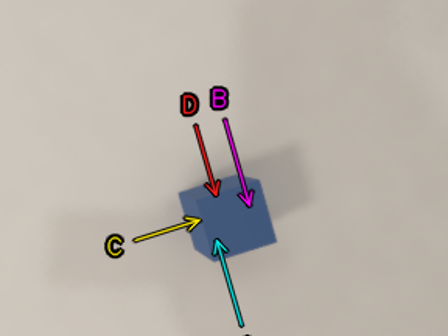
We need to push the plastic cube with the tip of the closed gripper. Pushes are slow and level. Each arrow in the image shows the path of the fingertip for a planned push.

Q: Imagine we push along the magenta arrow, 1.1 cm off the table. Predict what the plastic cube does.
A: It slides, and turns clockwise by about 30° (seen from above).
